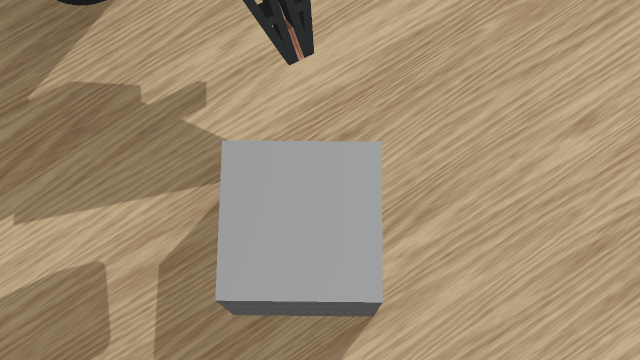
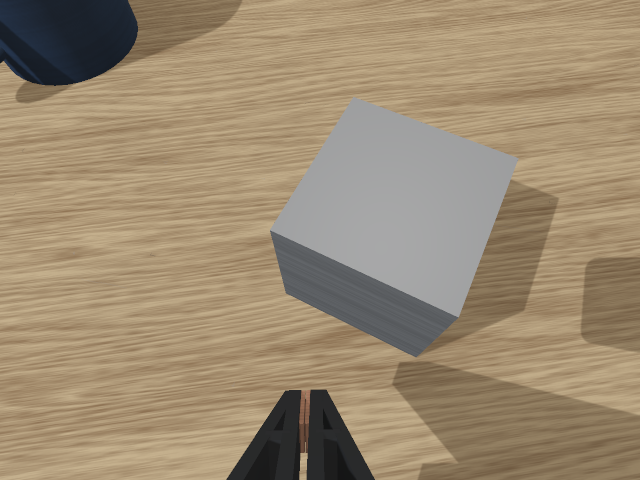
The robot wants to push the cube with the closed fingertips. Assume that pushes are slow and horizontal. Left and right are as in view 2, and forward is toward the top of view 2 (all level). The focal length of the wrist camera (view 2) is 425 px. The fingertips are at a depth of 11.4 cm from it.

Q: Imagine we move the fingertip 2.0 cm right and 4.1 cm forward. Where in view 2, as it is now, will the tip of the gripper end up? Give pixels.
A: (371, 261)

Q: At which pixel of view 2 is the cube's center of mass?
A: (386, 234)

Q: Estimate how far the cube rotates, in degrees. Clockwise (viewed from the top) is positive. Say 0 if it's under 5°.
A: 0
